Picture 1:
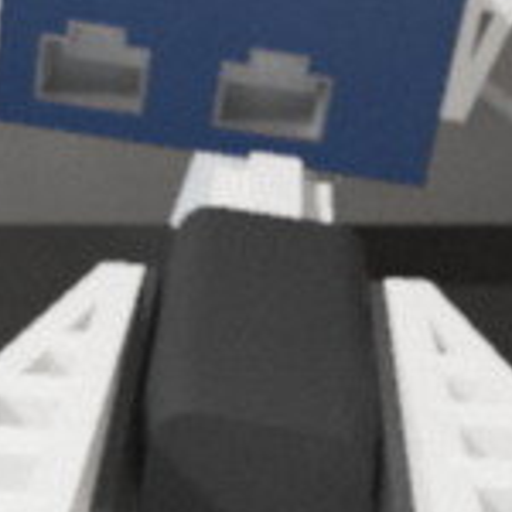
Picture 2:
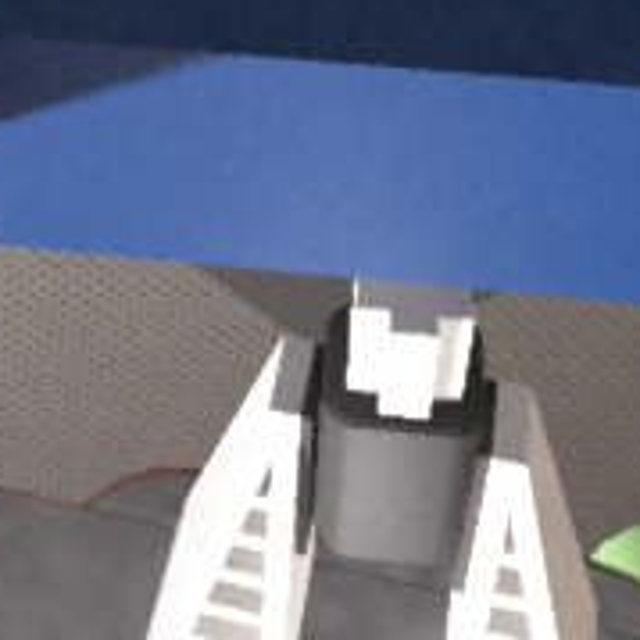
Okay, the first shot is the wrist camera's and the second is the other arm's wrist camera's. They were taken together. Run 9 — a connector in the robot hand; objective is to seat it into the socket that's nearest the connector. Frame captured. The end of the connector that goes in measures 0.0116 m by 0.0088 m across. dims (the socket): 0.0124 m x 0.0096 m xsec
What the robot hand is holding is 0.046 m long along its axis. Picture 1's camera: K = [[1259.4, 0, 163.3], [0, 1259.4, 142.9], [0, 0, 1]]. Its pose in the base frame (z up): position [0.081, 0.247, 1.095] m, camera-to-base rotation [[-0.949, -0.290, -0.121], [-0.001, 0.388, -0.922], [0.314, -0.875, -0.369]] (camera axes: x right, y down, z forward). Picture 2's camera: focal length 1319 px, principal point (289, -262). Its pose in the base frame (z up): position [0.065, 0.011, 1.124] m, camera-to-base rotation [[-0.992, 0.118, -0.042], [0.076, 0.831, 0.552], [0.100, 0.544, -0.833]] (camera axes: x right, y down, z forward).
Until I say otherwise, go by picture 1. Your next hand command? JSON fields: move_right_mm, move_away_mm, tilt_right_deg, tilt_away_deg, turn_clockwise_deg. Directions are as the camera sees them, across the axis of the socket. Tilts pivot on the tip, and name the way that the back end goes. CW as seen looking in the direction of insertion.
{"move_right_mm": 0.0, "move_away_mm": 0.0, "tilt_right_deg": 0, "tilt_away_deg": 0, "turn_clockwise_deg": 0}
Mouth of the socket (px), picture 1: (272, 102)
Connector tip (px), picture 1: (267, 203)
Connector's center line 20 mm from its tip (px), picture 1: (262, 303)
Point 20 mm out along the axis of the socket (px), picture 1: (268, 169)
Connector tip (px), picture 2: (414, 283)
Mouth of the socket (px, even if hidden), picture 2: (437, 93)
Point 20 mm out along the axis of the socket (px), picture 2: (420, 231)
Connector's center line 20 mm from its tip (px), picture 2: (401, 390)
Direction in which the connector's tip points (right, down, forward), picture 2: [0.01, -0.81, -0.58]
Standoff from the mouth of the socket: 29 mm
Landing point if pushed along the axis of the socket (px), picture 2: (437, 93)
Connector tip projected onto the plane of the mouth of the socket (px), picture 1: (271, 102)
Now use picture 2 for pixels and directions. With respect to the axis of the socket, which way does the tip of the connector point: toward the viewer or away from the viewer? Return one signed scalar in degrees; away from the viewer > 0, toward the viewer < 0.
0
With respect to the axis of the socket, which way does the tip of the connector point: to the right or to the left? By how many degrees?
0°
